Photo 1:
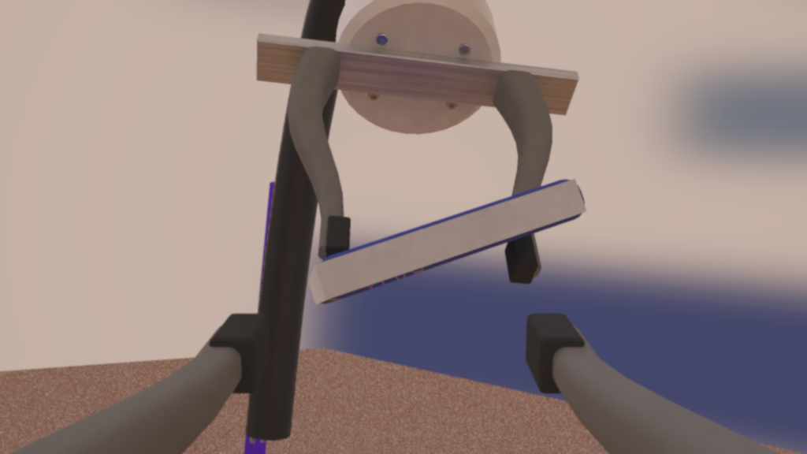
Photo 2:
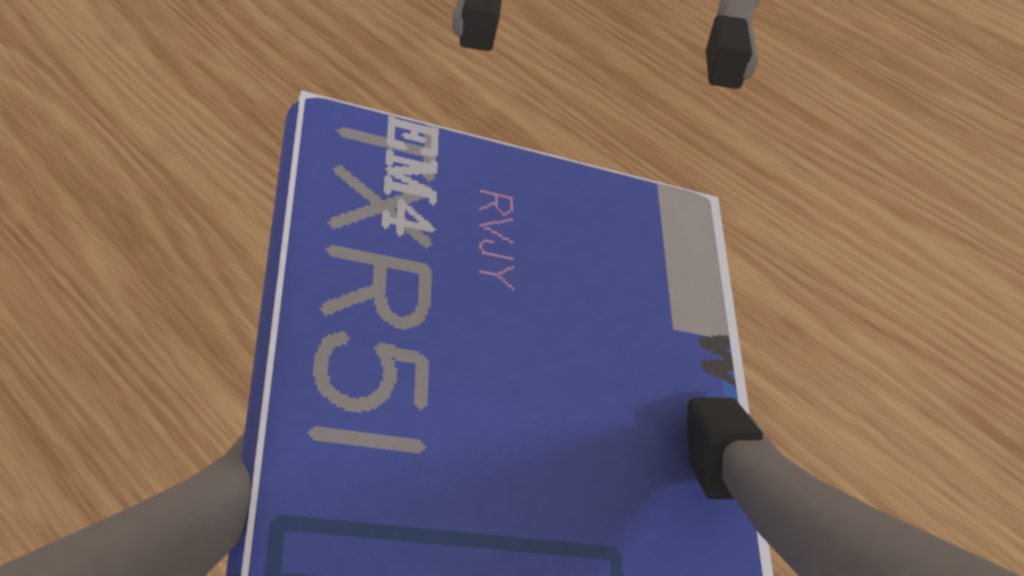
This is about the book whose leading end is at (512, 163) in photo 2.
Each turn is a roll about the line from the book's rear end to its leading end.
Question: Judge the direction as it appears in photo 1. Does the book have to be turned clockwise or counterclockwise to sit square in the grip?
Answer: Clockwise
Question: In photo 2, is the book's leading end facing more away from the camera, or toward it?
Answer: Away
